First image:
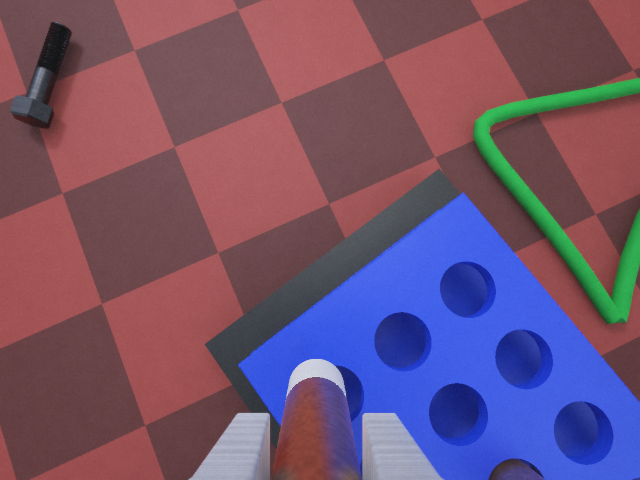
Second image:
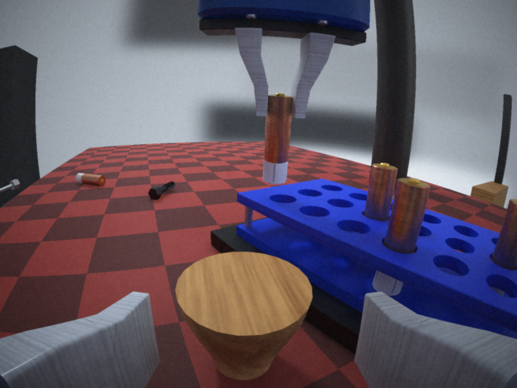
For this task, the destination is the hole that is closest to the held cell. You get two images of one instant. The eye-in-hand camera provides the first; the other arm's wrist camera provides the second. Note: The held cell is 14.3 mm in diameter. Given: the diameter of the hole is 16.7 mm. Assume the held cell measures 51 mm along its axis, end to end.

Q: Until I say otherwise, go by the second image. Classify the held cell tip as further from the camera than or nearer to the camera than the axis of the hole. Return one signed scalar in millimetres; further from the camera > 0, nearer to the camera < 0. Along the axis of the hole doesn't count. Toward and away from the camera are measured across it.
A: 4.3
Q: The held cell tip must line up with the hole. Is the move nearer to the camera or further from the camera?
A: nearer
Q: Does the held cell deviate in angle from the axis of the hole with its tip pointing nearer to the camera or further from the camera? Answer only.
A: further
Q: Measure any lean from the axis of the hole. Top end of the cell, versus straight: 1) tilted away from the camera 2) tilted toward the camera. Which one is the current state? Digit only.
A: 2
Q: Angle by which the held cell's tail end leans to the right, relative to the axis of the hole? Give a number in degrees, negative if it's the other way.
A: 1
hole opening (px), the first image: [334, 395]
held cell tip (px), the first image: [316, 385]
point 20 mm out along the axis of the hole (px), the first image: [339, 417]
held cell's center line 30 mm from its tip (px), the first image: [316, 451]
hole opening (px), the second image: [282, 198]
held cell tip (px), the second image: [274, 179]
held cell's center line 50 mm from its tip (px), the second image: [280, 95]
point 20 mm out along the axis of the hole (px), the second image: [285, 165]
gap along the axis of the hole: 10.1 mm
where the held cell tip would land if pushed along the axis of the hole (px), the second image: [273, 195]
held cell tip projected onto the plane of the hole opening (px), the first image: [316, 377]
